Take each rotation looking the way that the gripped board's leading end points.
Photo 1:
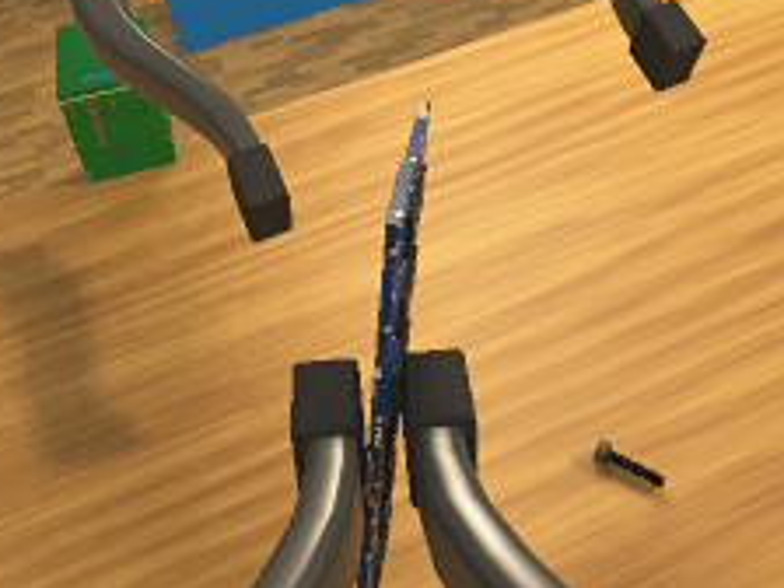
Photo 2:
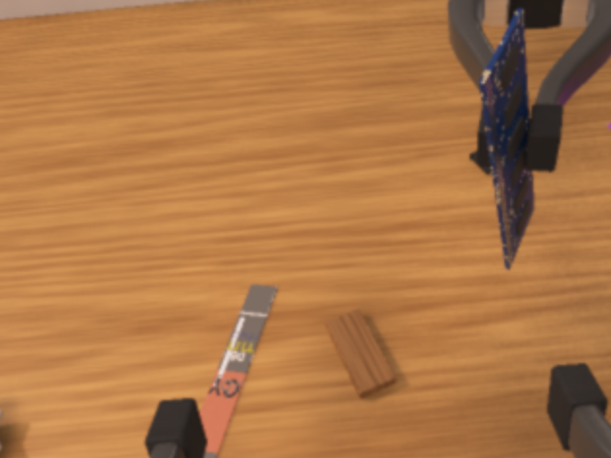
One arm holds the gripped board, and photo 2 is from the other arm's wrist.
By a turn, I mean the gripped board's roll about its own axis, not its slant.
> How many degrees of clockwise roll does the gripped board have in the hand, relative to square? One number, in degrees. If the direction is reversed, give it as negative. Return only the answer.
7
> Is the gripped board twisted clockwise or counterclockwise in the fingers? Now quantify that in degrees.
7° clockwise
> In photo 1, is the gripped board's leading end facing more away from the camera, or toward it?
away
